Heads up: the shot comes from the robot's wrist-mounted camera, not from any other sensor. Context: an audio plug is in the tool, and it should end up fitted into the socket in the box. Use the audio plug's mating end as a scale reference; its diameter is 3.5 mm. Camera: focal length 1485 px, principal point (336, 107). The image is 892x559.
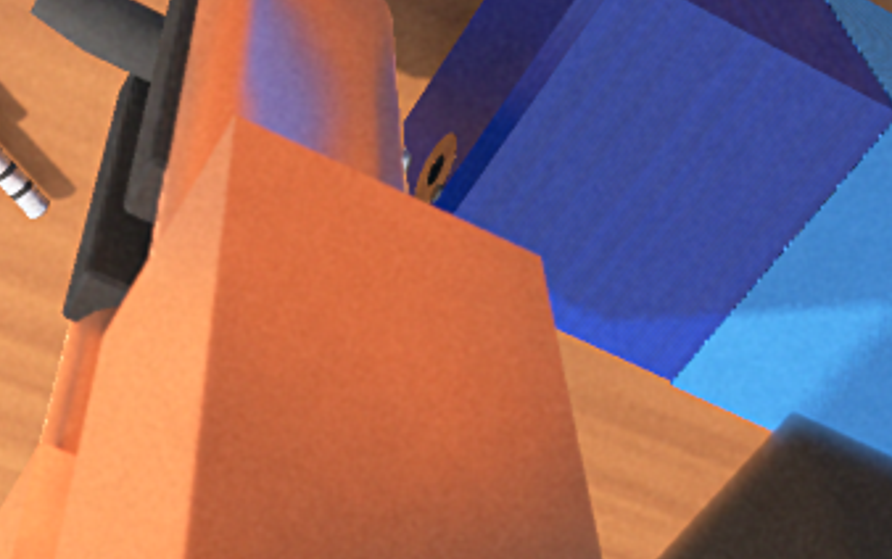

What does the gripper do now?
Shift the audio plug 1.1 mm toward the top of the picture. Then guide it straight in.
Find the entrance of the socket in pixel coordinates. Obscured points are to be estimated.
(435, 170)
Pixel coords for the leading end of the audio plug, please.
(406, 166)
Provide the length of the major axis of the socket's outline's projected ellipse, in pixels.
34 px
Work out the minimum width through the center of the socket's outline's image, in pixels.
11 px
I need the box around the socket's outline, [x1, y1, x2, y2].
[427, 154, 444, 186]
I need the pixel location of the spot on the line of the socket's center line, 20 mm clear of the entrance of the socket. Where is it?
(281, 97)
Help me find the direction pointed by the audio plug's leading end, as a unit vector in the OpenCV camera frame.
[0.88, 0.42, 0.23]
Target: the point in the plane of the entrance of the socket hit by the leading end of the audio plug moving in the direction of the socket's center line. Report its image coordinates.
(430, 178)
